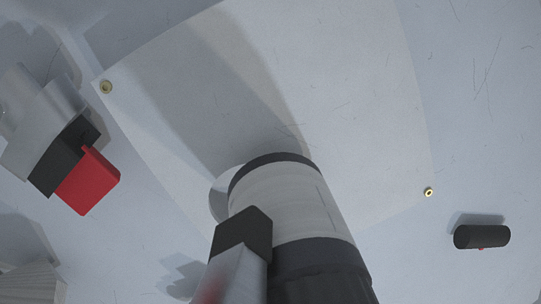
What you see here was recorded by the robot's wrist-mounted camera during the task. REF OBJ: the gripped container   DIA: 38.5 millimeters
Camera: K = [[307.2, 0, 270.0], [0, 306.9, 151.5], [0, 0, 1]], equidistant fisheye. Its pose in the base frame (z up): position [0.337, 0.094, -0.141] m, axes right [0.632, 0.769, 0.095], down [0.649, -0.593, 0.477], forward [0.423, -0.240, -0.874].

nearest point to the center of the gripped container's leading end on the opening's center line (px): (255, 214)

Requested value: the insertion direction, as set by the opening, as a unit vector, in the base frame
[0.00, 0.00, -1.00]
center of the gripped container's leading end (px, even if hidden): (275, 190)
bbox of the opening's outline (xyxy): [208, 162, 300, 235]
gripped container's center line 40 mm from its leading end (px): (298, 272)

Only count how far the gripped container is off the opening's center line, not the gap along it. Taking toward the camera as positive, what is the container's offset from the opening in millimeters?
11 mm

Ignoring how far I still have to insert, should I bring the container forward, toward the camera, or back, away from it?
I should bring it back.

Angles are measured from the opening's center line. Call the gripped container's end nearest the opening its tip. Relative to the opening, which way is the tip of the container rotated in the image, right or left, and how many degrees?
Left, 4 degrees

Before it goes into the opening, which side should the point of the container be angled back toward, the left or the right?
It should be angled back toward the right.
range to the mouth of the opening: 13.6 cm
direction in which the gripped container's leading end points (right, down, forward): [-0.16, -0.53, 0.83]

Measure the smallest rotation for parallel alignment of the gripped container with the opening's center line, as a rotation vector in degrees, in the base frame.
[1, -5, 0]
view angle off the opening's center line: 38 degrees

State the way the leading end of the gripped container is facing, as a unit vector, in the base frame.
[-0.09, -0.01, -1.00]

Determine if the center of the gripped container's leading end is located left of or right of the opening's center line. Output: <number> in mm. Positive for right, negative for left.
9

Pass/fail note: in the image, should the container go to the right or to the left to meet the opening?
To the left
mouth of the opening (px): (254, 202)
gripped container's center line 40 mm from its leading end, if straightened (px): (290, 267)

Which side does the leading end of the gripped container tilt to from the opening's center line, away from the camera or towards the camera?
towards
